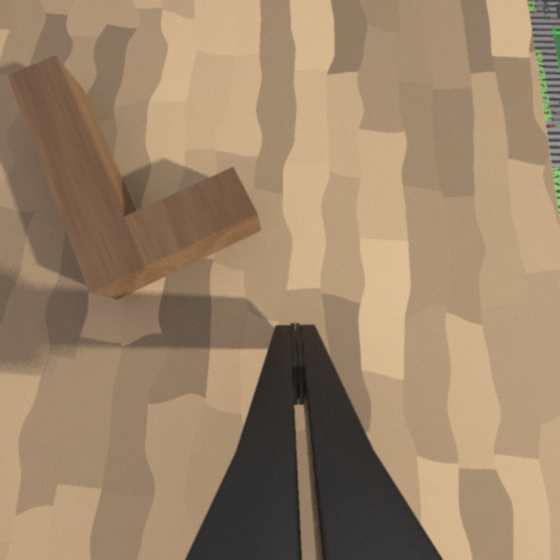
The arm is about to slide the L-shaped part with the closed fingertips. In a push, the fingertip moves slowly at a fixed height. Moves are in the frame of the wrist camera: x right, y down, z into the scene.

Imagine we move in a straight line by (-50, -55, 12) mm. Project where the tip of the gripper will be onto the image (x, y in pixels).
(169, 197)

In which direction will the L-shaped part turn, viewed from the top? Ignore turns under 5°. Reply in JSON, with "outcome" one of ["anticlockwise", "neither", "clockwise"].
{"outcome": "anticlockwise"}

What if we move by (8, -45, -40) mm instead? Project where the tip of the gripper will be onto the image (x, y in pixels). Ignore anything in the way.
(339, 182)

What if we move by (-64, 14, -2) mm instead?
(115, 381)
